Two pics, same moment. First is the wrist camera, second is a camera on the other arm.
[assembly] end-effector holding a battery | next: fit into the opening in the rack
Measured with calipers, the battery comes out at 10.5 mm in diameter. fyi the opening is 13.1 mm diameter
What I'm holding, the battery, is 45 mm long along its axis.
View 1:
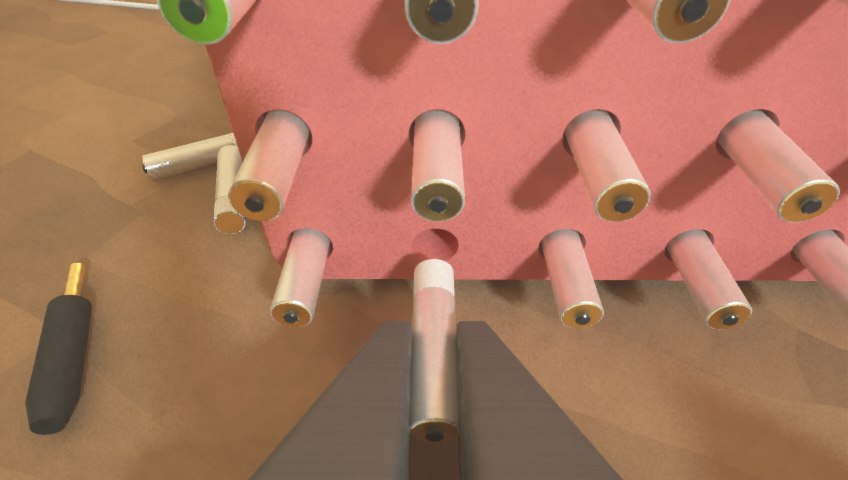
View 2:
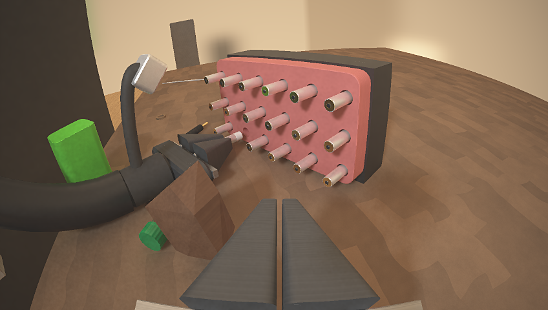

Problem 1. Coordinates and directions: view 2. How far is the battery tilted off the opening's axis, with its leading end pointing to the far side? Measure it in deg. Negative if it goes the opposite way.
0.0

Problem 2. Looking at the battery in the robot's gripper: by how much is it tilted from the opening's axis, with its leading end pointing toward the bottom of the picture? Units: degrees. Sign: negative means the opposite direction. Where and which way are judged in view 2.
0.0

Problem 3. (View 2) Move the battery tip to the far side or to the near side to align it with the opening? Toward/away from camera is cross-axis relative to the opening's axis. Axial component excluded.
Near side

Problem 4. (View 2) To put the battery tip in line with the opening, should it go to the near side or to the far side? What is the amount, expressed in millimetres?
Near side, 0.7 mm
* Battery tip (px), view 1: [433, 271]
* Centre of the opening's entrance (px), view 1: [435, 245]
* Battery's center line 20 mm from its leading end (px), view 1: [434, 333]
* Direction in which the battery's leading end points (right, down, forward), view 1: [0.01, -0.69, 0.73]
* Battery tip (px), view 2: [240, 135]
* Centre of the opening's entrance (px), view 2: [246, 132]
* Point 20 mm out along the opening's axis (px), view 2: [233, 137]
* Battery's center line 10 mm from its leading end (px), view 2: [234, 138]
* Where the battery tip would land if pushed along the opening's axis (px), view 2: [246, 132]
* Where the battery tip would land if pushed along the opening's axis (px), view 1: [433, 247]

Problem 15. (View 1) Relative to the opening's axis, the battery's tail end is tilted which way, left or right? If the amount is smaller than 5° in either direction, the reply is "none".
none
